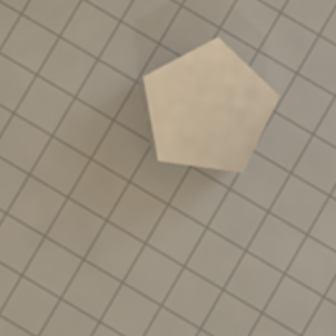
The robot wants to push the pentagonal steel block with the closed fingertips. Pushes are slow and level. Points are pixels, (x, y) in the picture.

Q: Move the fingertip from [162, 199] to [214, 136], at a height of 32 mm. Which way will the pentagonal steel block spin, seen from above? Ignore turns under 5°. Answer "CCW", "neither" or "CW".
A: CCW
